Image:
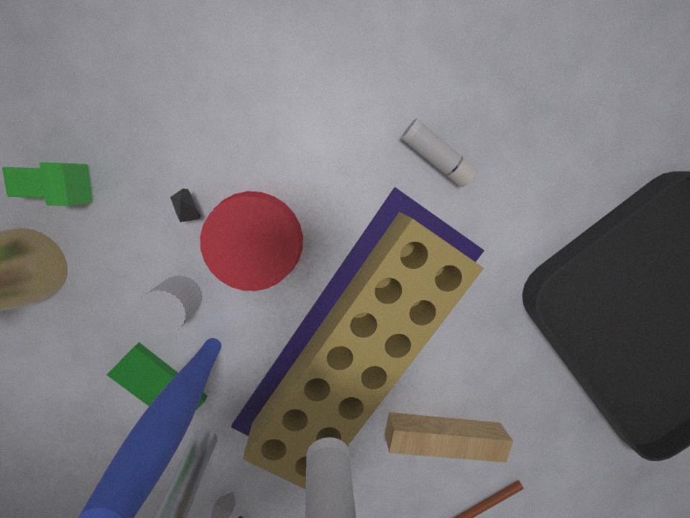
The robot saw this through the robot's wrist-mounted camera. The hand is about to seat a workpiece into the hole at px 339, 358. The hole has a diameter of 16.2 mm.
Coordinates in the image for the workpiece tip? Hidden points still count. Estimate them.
(327, 453)

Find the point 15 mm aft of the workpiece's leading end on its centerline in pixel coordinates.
(329, 496)

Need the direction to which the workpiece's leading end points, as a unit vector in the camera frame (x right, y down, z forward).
[-0.08, -0.32, 0.94]

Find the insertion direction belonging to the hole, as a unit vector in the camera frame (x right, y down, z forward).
[-0.06, -0.23, 0.97]

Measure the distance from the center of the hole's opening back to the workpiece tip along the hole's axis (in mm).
90 mm

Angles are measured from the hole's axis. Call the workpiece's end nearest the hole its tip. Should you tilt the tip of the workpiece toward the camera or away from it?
away

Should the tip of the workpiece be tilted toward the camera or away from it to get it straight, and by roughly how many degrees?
Away from the camera, 5.5°

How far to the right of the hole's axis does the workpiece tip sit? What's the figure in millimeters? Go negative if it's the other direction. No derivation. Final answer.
-8

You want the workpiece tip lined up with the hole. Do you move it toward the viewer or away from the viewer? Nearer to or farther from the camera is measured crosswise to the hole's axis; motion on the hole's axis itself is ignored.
Away

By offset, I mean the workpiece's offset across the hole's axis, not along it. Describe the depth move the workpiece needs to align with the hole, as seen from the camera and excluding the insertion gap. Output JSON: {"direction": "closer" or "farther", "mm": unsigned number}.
{"direction": "farther", "mm": 17}
